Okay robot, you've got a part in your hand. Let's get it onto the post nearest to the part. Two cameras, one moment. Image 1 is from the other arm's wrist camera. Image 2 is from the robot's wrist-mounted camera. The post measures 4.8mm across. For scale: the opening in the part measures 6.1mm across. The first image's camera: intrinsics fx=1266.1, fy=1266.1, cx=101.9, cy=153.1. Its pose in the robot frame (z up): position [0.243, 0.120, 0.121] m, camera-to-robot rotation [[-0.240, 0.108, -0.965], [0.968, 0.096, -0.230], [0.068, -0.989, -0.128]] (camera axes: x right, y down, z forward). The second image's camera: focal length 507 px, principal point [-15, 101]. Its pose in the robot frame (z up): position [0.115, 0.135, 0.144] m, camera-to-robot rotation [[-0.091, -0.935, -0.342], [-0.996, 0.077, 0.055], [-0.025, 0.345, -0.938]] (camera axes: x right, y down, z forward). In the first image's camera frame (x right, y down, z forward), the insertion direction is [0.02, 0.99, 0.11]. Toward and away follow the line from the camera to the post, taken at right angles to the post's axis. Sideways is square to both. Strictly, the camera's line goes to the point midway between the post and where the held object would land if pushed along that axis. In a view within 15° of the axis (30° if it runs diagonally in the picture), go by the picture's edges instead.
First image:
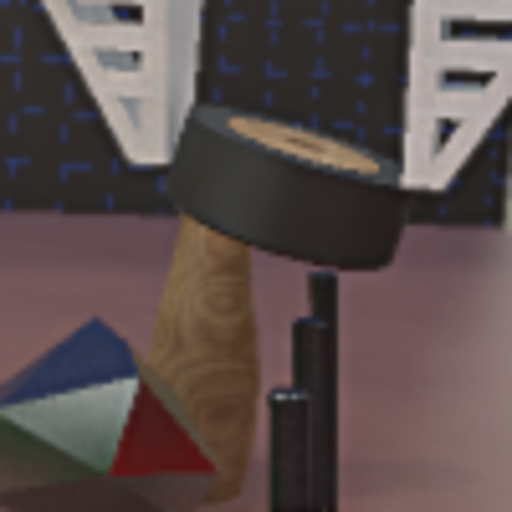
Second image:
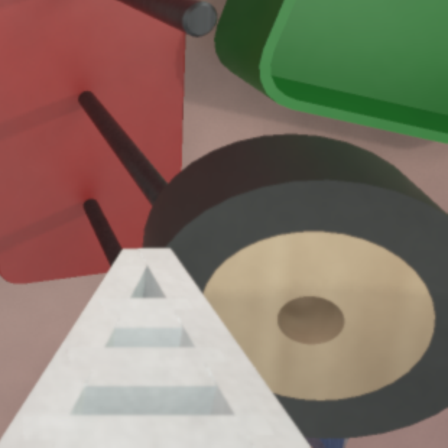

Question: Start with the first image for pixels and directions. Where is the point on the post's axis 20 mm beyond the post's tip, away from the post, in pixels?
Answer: [307, 180]
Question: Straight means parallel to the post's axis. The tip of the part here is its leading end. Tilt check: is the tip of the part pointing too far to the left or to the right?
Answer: left
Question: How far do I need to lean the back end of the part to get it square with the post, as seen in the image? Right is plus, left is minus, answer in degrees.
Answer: -17.9°
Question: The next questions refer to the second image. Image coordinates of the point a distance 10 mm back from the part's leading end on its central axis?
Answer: [304, 307]
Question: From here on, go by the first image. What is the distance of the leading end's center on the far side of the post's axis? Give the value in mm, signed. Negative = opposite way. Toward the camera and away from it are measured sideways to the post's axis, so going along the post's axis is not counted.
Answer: -7.2
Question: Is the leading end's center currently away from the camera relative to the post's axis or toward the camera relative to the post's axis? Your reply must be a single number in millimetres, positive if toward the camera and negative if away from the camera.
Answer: +7.2
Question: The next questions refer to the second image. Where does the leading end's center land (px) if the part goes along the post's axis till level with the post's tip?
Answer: [218, 191]
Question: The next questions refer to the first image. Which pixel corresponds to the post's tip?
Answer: [308, 320]
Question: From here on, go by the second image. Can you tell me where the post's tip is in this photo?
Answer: [192, 237]
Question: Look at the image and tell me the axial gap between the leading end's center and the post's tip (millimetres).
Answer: 14.6 mm
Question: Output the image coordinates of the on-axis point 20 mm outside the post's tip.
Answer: [268, 335]
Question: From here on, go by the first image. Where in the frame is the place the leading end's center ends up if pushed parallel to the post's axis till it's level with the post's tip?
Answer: [276, 332]
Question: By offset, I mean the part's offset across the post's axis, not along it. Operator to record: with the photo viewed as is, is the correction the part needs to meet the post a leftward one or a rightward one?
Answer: Rightward
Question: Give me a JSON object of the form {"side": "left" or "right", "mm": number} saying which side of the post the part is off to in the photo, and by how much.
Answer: {"side": "left", "mm": 4.4}
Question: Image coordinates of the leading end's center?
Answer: [276, 227]
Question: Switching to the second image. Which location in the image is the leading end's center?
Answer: [277, 250]
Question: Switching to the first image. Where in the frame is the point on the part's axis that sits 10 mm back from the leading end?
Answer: [298, 157]
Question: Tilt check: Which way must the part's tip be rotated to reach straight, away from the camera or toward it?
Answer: The tip must be rotated 3.3° toward the camera.
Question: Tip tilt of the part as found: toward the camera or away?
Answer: As found, the tip is tilted 3.3° away from the camera.
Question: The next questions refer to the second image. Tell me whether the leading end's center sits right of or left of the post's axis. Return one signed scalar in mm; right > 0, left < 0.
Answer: +7.5
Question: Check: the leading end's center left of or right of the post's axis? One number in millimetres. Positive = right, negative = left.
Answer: +7.5
